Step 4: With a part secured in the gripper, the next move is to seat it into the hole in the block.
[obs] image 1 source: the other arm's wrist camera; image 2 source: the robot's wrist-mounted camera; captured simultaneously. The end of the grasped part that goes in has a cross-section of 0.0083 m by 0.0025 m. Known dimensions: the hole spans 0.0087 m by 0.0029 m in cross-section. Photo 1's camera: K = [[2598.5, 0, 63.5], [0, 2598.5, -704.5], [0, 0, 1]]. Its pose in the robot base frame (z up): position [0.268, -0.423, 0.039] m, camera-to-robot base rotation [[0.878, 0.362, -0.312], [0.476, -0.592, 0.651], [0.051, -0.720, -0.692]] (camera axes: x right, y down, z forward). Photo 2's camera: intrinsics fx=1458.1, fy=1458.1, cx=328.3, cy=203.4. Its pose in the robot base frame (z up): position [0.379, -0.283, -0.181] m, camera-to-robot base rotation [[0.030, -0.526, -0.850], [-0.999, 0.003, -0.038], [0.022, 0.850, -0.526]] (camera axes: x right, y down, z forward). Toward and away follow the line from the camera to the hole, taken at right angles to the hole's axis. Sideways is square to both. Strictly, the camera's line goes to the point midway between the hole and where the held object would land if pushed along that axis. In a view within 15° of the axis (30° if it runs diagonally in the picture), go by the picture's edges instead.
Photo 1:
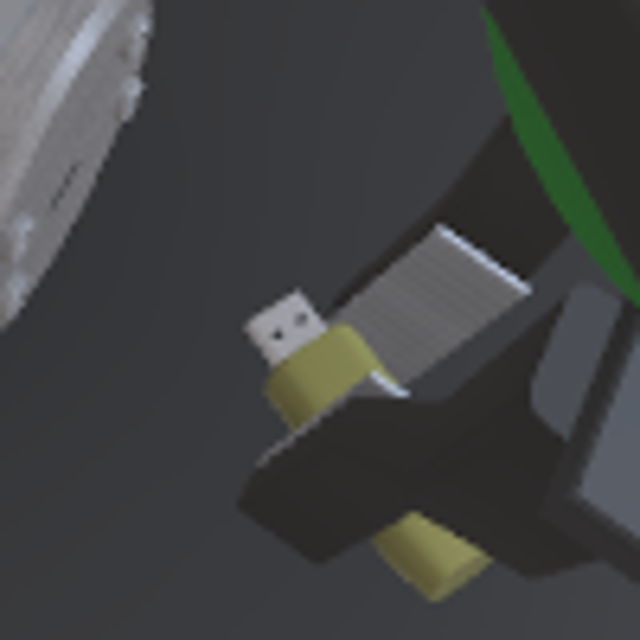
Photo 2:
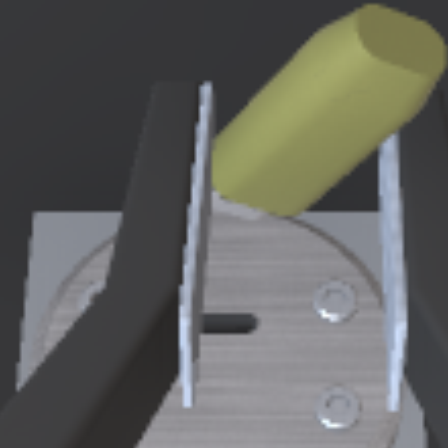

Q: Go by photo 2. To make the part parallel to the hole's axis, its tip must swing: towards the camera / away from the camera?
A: towards
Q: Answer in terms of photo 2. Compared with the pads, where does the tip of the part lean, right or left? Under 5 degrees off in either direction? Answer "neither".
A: left
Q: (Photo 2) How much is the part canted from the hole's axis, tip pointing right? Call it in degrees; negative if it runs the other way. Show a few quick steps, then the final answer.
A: Tip at (228, 205)
30 mm back along its center line: (364, 75)
If it were straight, that would be at (219, 42)
The difference has a component of 143.5 px right
At about 10.18 px/mm, that's 143.5 / 10.18 = 14.1 mm
Its rear end leans asin(14.1 / 30) = 28° that way, so its tip points left
Final answer: -28
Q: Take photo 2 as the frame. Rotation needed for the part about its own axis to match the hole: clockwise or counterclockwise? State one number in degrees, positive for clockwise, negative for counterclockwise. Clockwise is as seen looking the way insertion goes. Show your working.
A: Across its tip, its midline runs from (196, 195) to (260, 214)
Matched to the hole, that would run from (196, 196) to (260, 213)
So it's rolled about 2° clockwise
Final answer: -2
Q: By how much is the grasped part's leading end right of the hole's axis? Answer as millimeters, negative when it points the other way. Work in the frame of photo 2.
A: 1.1
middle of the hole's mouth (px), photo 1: (63, 188)
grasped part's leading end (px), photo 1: (272, 309)
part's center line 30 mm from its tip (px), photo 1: (427, 520)
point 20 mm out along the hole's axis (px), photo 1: (205, 264)
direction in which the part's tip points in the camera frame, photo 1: [-0.55, -0.57, 0.61]
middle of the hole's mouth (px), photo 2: (226, 323)
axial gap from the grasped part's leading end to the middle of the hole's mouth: 29.7 mm
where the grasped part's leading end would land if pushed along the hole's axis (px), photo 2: (234, 323)
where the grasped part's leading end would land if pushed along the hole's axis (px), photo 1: (58, 195)
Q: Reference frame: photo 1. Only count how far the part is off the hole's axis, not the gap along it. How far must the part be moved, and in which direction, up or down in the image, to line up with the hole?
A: 1.0 mm up
